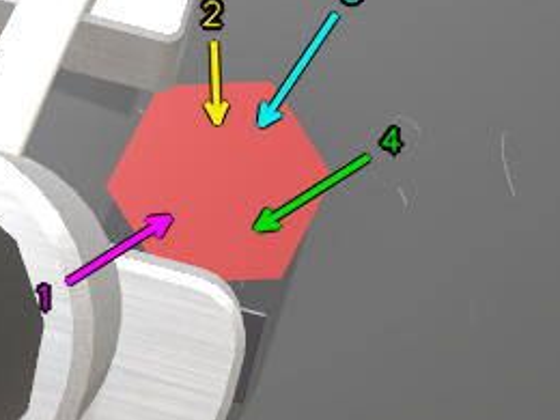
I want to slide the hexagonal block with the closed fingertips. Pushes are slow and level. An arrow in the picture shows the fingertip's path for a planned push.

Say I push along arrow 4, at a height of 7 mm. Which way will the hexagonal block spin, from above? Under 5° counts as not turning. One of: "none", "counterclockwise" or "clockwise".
clockwise
